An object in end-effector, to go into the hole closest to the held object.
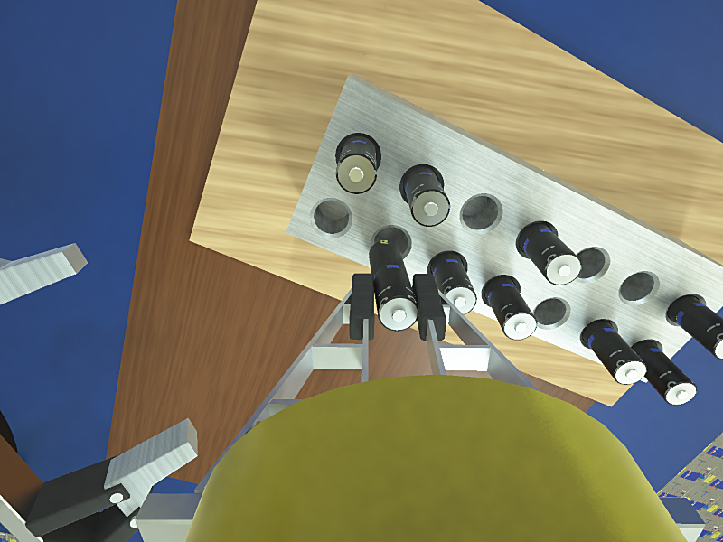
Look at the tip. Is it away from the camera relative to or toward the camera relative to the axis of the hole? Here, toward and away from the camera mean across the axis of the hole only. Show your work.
Tip at [384, 254], hole at [391, 244]
Gap along the axis ≈ 3.3 mm
Pushed straight in, it lands at [384, 251]
Its miss has a component of 6.4 px away from the camera
Scale that way ≈ 2.02 px/mm
Offset = 6.4 / 2.02 = 3.2 mm
So: Away

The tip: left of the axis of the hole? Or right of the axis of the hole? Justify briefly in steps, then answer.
Tip at [384, 254], hole at [391, 244]
Gap along the axis ≈ 3.3 mm
Pushed straight in, it lands at [384, 251]
Its miss has a component of 7.4 px left
Scale that way ≈ 2.21 px/mm
Offset = 7.4 / 2.21 = 3.3 mm
So: Left

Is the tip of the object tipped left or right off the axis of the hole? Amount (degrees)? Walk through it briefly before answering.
Tip at [384, 254]
50 mm back along its center line: [398, 314]
If it were straight, that would be at [388, 315]
The difference has a component of 9.9 px right
At about 2.92 px/mm, that's 9.9 / 2.92 = 3.4 mm
Its back end leans asin(3.4 / 50) = 4° that way, so its tip points left
So: Left, 4 deg

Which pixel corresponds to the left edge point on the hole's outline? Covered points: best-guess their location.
[373, 246]

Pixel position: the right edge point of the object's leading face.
[400, 252]

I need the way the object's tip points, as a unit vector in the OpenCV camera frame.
[-0.07, -0.46, 0.89]
